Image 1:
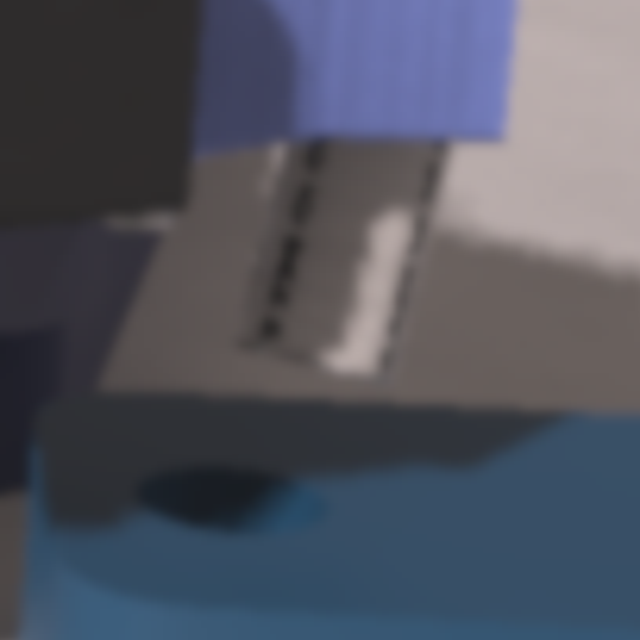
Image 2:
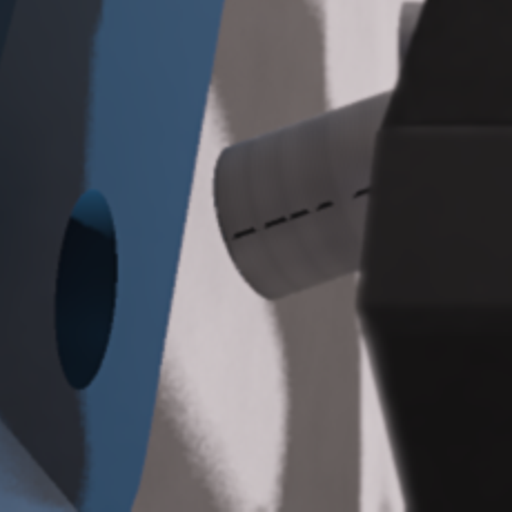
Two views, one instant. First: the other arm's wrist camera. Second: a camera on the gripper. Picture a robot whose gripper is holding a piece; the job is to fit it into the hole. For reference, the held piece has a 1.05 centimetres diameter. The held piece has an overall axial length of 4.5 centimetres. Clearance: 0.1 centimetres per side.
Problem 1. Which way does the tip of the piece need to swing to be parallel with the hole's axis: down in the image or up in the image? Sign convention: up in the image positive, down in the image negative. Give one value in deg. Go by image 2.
18
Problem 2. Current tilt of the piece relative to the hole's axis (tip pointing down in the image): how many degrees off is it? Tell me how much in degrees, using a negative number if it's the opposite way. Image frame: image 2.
18
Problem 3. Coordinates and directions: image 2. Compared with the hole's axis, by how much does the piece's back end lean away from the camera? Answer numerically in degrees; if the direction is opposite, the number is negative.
-10
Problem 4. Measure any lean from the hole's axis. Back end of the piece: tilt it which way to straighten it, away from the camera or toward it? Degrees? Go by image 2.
Away from the camera, 10°
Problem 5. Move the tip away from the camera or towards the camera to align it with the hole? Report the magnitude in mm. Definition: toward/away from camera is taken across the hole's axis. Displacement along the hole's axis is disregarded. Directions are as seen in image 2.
towards, 2.0 mm
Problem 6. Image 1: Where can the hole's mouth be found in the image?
(231, 499)
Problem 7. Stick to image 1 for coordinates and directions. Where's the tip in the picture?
(312, 366)
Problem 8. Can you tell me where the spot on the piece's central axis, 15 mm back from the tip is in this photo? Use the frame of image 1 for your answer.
(369, 143)
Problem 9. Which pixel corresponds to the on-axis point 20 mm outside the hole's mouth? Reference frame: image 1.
(254, 207)
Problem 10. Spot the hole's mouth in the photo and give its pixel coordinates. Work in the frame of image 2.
(88, 288)
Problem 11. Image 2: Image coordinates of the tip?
(247, 224)
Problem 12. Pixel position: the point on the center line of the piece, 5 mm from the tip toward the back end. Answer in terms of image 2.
(317, 200)
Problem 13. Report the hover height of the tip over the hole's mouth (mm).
9.5 mm
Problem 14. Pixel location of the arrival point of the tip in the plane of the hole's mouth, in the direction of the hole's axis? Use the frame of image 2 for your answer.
(101, 224)
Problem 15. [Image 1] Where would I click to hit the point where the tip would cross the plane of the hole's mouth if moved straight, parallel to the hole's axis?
(300, 503)
